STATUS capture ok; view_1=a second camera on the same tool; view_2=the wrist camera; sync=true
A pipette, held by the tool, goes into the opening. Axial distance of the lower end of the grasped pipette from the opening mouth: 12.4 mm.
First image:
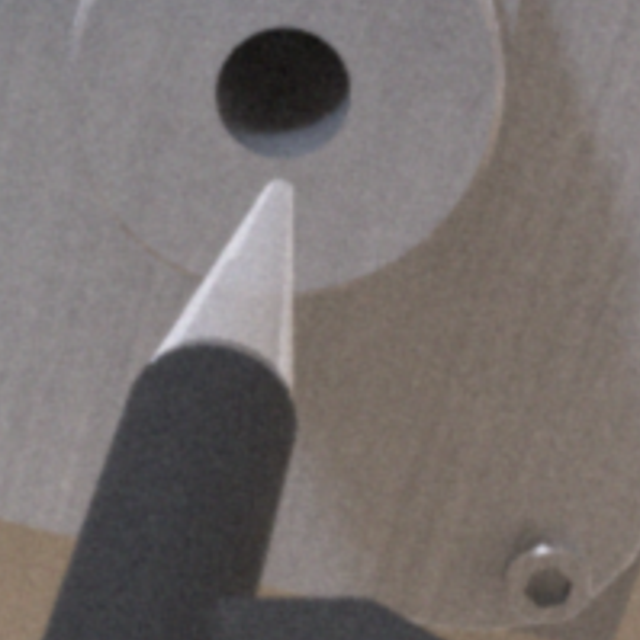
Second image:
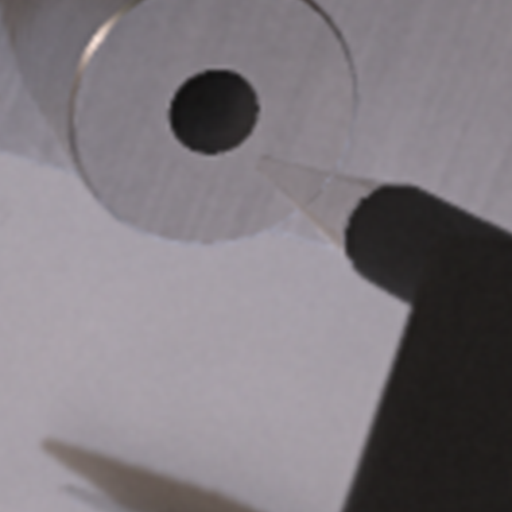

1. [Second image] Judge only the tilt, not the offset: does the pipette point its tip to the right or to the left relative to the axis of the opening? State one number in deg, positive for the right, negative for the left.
-7
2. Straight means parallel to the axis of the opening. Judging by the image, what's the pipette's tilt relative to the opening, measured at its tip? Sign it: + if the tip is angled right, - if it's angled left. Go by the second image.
-7°
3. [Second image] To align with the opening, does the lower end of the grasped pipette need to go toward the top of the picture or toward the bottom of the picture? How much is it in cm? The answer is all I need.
Down, 0.05 cm
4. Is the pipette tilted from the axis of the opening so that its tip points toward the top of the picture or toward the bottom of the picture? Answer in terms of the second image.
Down
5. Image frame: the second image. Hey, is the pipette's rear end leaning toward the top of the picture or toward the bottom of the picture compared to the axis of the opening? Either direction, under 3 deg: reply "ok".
Up
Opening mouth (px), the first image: [283, 93]
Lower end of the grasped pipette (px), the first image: [279, 191]
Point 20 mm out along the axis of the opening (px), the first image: [278, 240]
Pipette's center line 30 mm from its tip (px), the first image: [160, 586]
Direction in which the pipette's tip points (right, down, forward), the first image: [0.20, -0.56, 0.81]
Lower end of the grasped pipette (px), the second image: [264, 164]
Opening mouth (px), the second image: [214, 112]
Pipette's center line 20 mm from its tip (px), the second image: [402, 239]
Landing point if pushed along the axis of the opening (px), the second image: [215, 104]
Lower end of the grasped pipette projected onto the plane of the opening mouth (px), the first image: [282, 105]
